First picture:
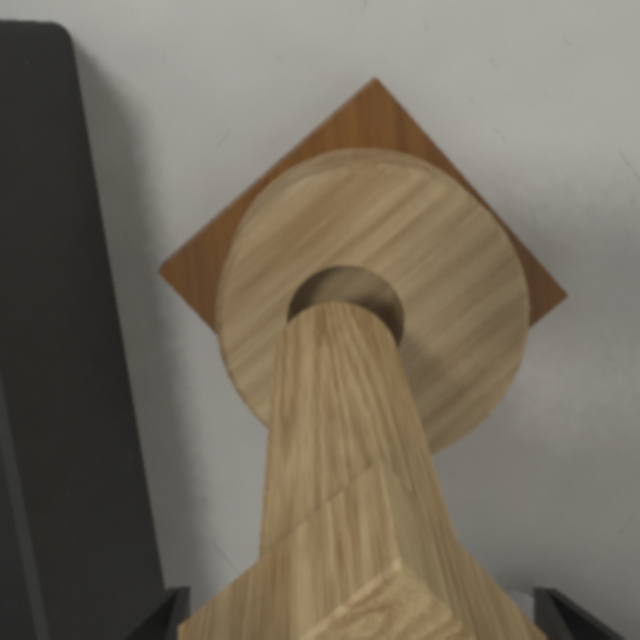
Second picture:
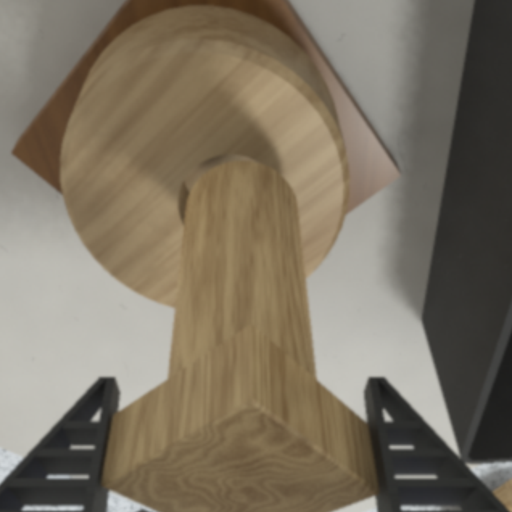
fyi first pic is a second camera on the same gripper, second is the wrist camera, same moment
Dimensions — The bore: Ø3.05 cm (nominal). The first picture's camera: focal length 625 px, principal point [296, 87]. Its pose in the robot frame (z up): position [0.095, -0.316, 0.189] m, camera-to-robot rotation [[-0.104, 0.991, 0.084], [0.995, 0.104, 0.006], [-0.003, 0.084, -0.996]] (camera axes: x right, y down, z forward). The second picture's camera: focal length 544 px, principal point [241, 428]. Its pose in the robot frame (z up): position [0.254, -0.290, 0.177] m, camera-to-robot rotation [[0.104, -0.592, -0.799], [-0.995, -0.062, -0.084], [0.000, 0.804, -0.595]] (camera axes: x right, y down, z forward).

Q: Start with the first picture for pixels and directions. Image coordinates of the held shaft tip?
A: [335, 362]

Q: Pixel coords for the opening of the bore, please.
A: [345, 322]

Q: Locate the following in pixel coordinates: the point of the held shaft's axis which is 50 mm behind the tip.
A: [354, 525]

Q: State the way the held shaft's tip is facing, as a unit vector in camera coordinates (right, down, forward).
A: [0.00, -0.08, 1.00]

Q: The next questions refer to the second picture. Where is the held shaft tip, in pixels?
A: [242, 216]

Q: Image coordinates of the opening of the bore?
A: [231, 207]

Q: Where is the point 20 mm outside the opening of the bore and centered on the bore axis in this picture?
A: [230, 250]

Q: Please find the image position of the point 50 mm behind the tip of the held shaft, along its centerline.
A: [242, 350]

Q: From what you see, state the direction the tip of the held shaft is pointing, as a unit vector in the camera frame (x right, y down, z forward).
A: [0.00, -0.80, 0.60]

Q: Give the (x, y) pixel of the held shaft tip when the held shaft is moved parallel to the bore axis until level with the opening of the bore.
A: [242, 192]

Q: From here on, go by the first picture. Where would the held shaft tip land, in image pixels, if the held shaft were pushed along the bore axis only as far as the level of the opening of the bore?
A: [333, 339]

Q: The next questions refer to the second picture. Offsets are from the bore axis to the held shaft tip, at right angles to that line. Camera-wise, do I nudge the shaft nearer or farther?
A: farther

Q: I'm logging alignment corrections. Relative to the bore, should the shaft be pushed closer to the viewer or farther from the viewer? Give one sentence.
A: It should be pushed farther from the viewer.

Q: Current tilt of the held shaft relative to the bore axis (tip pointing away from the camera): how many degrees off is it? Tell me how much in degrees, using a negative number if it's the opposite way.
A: 0.0
